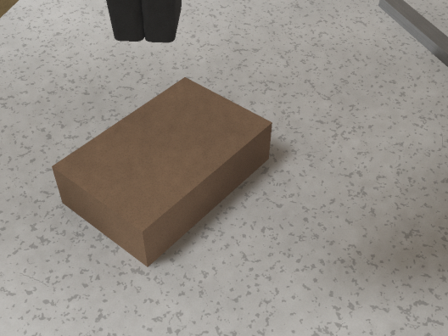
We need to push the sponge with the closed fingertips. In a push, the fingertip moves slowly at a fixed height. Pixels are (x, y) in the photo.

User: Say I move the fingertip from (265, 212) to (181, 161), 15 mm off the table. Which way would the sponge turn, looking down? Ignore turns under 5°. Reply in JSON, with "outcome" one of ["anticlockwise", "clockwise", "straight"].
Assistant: {"outcome": "anticlockwise"}
